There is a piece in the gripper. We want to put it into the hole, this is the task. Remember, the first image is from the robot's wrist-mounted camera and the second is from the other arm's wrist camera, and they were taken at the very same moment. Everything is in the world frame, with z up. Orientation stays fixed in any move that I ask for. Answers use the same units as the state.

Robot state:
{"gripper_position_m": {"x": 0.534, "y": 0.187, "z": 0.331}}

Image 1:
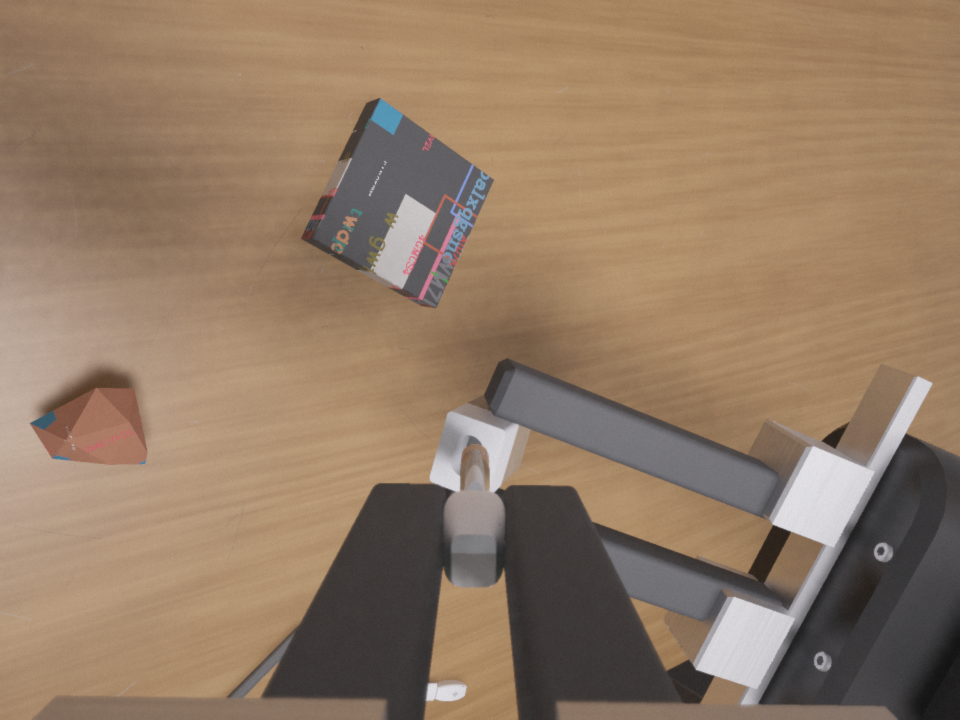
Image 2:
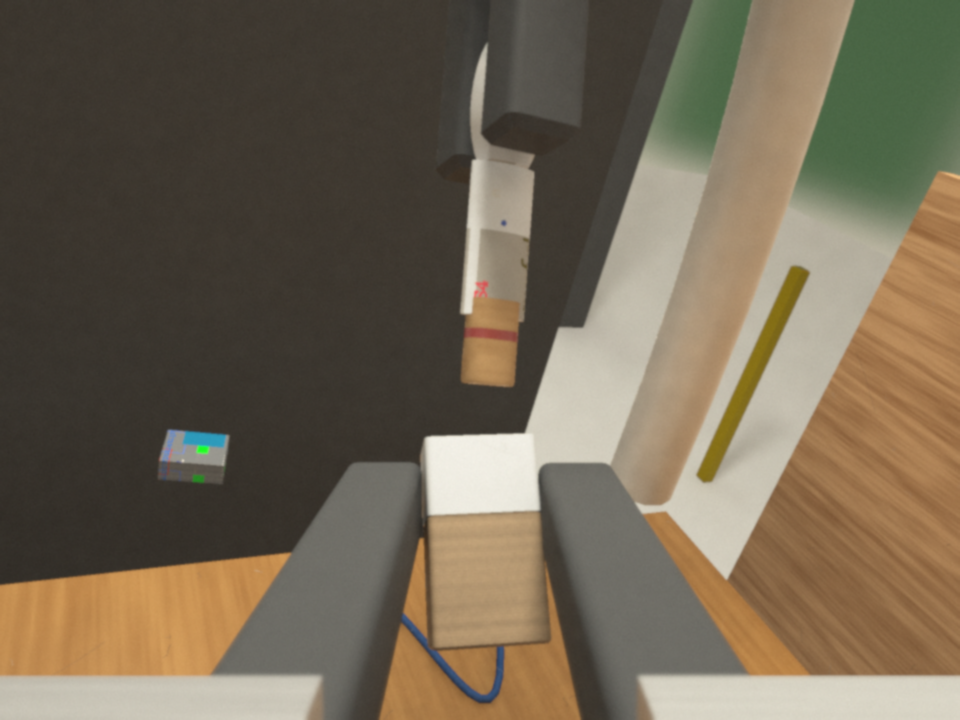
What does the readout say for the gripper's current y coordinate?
0.187 m
